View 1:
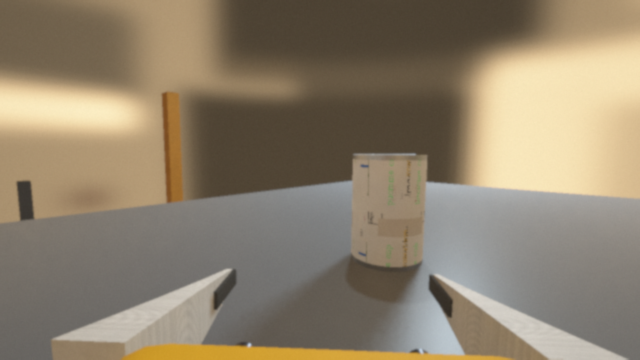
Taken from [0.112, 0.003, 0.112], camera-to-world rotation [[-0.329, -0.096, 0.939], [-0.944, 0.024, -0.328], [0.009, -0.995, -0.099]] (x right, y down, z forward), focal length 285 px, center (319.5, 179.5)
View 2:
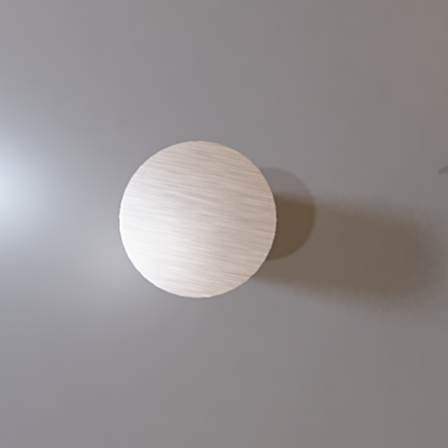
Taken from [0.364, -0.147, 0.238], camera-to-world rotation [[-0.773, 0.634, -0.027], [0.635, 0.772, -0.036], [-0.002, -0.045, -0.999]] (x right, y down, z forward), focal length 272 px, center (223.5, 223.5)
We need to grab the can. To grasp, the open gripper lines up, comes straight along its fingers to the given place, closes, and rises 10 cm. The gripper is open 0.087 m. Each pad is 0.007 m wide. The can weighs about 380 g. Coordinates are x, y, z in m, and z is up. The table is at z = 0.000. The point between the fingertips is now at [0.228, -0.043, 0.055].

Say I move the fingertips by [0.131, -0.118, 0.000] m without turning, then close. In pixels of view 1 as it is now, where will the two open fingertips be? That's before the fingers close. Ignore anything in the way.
[348, 207] and [434, 209]

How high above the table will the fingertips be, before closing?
0.055 m

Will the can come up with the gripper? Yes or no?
Yes
